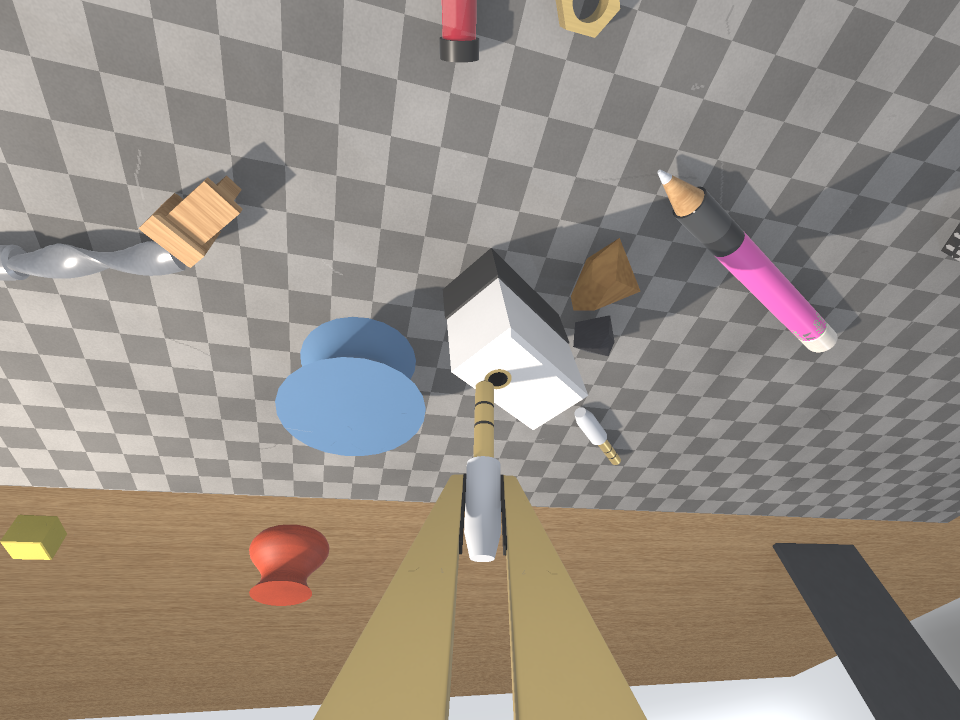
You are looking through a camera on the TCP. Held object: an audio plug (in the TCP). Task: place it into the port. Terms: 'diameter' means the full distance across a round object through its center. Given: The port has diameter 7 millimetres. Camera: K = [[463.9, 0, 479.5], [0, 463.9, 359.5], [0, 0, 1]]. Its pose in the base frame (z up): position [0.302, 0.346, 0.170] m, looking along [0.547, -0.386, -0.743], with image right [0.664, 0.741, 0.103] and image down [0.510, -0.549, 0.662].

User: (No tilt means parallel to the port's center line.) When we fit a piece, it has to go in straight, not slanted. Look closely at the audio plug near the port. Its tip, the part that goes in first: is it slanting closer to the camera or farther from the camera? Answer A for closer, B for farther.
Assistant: A

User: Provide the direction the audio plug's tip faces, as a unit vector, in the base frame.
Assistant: [-0.04, 0.20, -0.98]

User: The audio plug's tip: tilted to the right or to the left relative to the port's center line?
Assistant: Right

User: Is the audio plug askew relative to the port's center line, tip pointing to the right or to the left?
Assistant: Right

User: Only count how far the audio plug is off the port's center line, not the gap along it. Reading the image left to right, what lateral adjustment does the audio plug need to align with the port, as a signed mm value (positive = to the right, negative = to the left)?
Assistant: +4.9 mm

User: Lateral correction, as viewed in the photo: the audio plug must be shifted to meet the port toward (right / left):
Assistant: Right

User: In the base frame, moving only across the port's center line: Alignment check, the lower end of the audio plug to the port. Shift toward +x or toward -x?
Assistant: +x

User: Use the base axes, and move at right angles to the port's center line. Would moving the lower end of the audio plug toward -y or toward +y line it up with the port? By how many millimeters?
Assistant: 3.8 mm +y

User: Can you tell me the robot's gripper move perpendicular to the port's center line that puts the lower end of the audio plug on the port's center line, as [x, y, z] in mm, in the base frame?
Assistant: [3.0, 3.8, 0.0]

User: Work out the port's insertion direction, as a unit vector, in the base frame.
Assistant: [0.00, 0.00, -1.00]

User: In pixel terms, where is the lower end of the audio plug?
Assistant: (484, 384)

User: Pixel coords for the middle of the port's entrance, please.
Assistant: (497, 379)

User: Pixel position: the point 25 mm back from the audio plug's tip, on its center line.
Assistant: (483, 449)

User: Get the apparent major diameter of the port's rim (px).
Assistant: 20

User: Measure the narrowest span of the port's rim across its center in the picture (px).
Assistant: 14

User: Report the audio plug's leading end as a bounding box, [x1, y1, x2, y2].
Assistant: [478, 380, 491, 388]

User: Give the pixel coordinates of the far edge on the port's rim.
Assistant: (499, 386)

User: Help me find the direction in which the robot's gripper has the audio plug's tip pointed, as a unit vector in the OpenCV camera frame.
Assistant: [0.02, -0.78, 0.63]

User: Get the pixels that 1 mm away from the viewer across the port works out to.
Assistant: 2.0

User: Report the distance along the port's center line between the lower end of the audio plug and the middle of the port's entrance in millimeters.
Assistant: 1.6 mm

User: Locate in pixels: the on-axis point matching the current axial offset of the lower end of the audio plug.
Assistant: (498, 382)

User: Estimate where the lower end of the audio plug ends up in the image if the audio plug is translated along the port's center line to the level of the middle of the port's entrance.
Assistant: (484, 381)

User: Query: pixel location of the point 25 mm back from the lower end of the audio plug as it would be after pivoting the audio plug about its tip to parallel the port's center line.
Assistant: (493, 441)
